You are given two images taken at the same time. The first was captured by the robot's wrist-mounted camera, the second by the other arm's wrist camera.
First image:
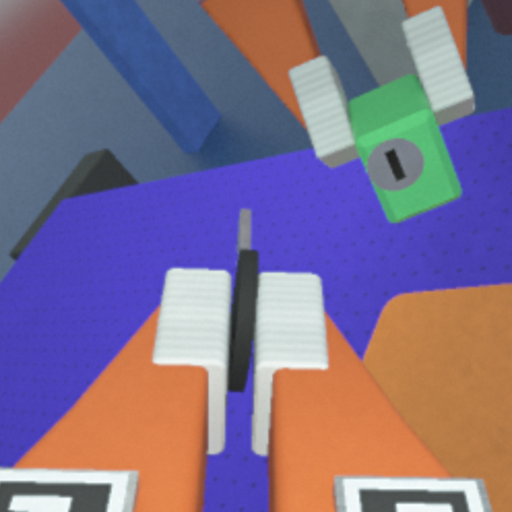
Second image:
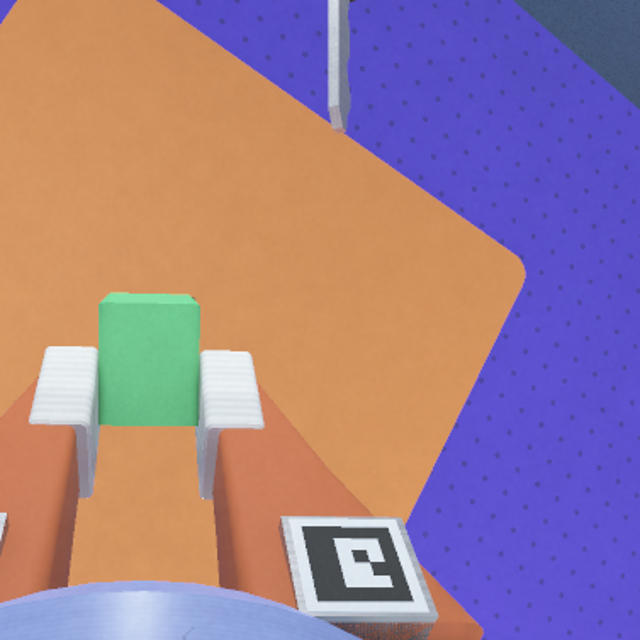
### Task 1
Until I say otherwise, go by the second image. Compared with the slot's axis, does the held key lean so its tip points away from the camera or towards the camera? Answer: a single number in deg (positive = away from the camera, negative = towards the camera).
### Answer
1
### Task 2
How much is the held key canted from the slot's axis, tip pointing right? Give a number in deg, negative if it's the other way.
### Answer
1
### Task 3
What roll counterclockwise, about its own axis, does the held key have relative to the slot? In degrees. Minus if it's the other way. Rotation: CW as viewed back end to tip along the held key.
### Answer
-34
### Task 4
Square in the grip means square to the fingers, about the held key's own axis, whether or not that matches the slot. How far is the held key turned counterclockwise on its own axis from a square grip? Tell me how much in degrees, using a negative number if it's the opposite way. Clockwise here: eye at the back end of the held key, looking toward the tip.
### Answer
-5
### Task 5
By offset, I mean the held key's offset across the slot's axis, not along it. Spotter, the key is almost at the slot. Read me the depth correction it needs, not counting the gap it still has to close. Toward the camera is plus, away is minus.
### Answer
-11.4 mm
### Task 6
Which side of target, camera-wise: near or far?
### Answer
Near.
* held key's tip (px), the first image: [243, 218]
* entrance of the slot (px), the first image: [395, 165]
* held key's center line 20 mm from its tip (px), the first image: [242, 270]
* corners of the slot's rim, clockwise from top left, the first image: [384, 152], [394, 148], [406, 177], [396, 181]
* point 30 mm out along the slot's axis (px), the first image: [414, 229]
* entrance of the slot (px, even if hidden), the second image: [162, 299]
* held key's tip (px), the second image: [339, 130]
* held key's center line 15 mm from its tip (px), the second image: [339, 46]
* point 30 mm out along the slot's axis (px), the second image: [163, 149]
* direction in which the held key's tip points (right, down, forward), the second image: [0.01, 1.00, 0.03]
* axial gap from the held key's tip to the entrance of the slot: 28.6 mm
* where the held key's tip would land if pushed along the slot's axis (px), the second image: [337, 289]
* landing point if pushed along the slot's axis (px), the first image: [246, 157]
